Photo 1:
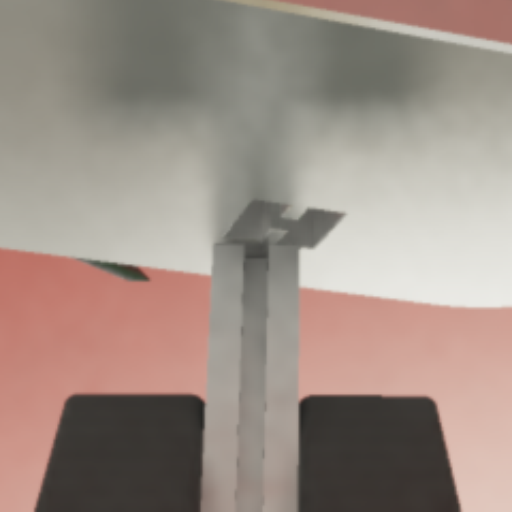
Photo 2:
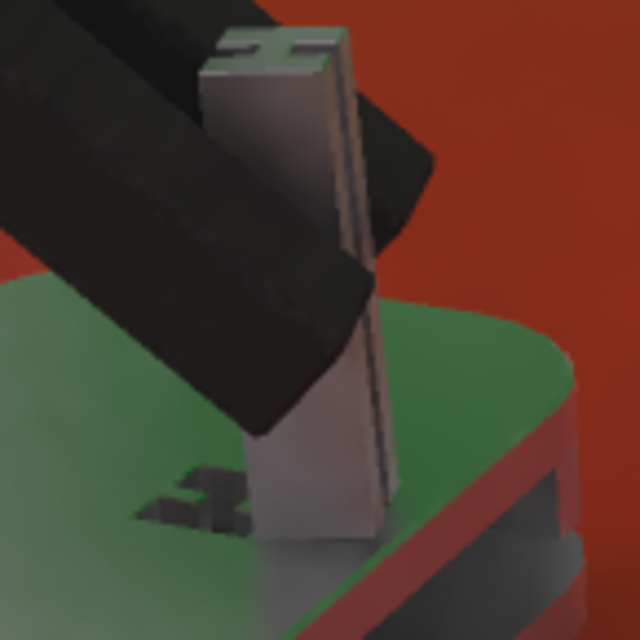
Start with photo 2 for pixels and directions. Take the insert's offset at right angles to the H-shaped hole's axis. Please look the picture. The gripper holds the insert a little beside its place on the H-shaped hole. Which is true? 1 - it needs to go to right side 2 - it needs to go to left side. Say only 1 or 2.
2

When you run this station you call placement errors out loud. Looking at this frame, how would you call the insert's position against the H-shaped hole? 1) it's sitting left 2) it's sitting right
2

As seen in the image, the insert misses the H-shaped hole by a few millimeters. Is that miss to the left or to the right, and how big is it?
To the right, 6 mm

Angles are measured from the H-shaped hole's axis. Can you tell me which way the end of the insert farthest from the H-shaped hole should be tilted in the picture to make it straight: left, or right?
Right

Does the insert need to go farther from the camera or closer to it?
Farther from the camera, by 4 mm.

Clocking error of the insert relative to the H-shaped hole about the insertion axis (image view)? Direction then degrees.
CCW 18 deg
